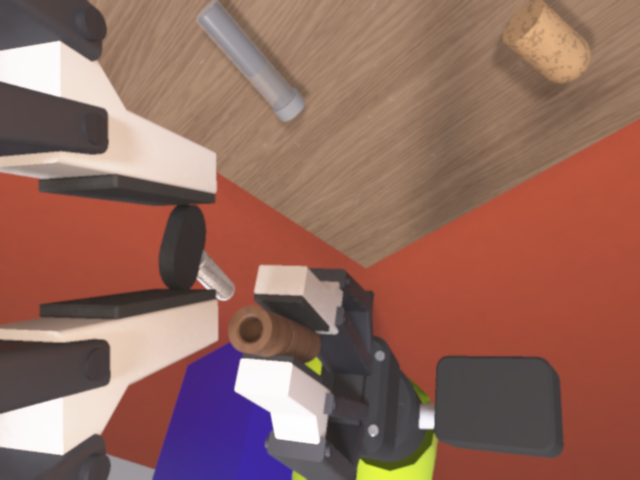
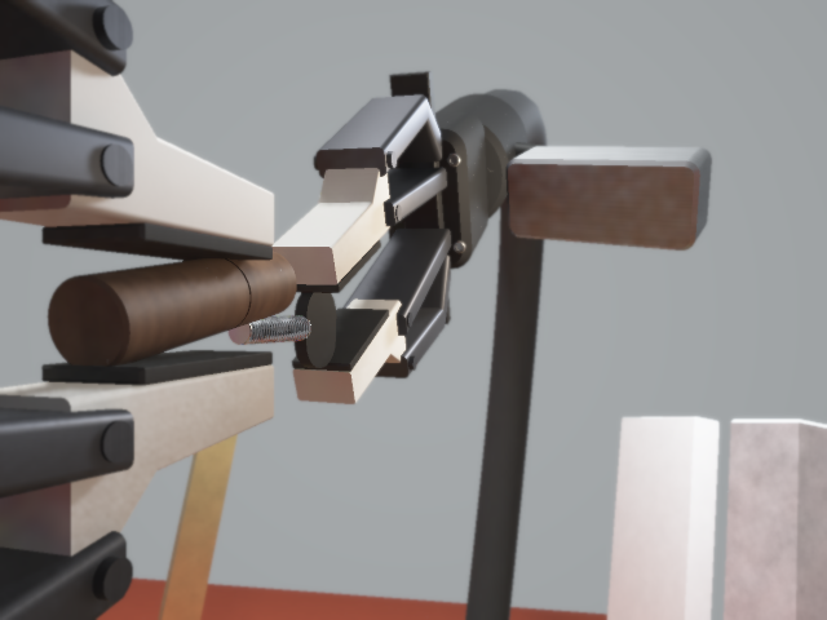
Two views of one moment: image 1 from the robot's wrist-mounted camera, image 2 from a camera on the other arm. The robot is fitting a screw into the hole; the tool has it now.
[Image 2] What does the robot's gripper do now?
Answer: Tilt the screw's rear end 11° toward the top of the picture and 4° to the far side, pivoting on its leading end. Move the screw 7 mm toward the top of the picture and 10 mm to the near side. Then push it straight in.
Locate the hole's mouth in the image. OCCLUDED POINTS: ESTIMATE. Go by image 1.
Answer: (249, 328)
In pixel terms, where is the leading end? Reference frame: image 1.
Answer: (224, 290)
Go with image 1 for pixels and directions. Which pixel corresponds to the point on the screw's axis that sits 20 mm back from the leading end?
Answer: (198, 262)
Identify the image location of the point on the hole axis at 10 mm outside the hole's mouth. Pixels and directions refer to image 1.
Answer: (233, 324)
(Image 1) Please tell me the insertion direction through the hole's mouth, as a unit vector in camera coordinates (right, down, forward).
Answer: [0.28, 0.28, 0.92]
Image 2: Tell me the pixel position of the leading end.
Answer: (238, 330)
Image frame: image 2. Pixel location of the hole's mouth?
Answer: (267, 282)
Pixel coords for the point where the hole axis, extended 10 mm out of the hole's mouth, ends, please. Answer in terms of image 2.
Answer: (290, 277)
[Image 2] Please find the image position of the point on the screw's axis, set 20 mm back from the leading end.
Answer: (294, 328)
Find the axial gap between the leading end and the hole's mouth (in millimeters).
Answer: 2
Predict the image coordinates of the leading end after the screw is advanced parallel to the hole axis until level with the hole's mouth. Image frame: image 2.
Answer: (234, 332)
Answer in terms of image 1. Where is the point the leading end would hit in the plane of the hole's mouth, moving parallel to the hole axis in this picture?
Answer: (227, 291)
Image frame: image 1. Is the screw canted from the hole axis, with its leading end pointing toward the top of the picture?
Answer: No
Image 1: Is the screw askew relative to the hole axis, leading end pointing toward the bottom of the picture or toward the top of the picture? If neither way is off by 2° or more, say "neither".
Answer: Down
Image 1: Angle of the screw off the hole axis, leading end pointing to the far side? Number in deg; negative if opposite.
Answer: +4
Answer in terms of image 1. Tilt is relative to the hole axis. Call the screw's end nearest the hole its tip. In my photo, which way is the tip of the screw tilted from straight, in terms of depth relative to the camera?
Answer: Away from the camera
